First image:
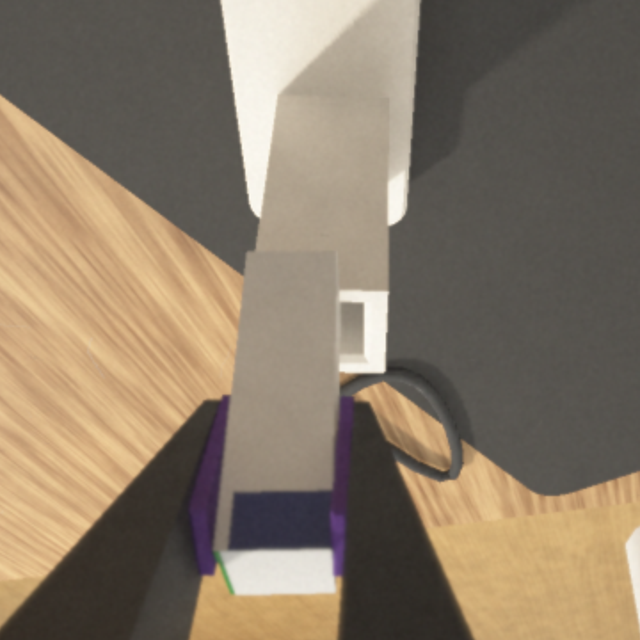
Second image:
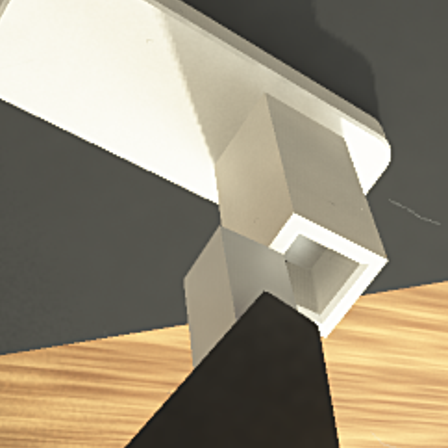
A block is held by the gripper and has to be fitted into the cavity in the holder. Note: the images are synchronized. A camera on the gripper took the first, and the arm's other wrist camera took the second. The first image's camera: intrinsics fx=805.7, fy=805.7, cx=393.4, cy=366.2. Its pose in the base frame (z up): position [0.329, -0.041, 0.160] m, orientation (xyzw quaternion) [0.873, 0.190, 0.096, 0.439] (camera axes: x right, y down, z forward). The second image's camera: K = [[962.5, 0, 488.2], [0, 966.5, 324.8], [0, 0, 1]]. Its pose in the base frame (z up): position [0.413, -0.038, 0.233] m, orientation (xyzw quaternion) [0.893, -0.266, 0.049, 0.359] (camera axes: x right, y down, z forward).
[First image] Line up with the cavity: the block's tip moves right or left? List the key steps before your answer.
Tip at (295, 281), cavity at (321, 333)
Gap along the axis ≈ 2.4 mm
Pushed straight in, it lands at (296, 271)
Its miss has a component of 29.8 px left
Scale that way ≈ 5.75 px/mm
Offset = 29.8 / 5.75 = 5.2 mm
So: Right
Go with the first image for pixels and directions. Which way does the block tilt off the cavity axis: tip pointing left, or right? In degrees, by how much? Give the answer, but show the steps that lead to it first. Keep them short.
Tip at (295, 281)
50 mm back along its center line: (278, 571)
If it were straight, that would be at (267, 570)
The difference has a component of 11.1 px right
At about 7.88 px/mm, that's 11.1 / 7.88 = 1.4 mm
Its back end leans asin(1.4 / 50) = 2° that way, so its tip points left
So: 2 deg left
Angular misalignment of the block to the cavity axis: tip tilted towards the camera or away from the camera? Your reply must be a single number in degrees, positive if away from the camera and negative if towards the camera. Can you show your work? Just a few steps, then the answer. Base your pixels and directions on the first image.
If it were straight, the block would be seen about 48° from end-on
It's seen about 48° from end-on
Its back end leans 48 - 48 = 0°
So: 0
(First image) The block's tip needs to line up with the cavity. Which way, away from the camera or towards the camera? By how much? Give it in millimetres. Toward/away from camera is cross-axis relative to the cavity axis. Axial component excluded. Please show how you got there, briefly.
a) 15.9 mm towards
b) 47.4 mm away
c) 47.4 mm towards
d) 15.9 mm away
The first image: tip at (295, 281), cavity at (321, 333)
The second image: tip at (233, 266), cavity at (310, 278)
Let g be the gap along the axis, d the offset away from the first image's camera, and s the offset to the right in the first image
s ≈ -5.2 mm
In the first image it looks -8.2 mm out along the axis: 0.78 g + 0.63 d + 0.01 s = -8.2
In the second image it looks -14.2 mm across the axis (right is positive): 0.64 d + 0.77 s = -14.2
Solving: g = 2.4 mm, d = -15.9 mm
So: d
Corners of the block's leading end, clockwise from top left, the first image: (246, 251), (337, 250), (340, 309), (257, 310)
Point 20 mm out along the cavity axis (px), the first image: (315, 425)
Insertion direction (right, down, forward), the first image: [0.00, -0.80, 0.60]
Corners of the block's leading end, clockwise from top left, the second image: (219, 224), (283, 253), (247, 305), (183, 279)
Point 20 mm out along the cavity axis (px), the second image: (325, 338)
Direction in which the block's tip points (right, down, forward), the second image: [-0.30, -0.60, 0.75]
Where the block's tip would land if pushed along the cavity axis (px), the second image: (232, 259)
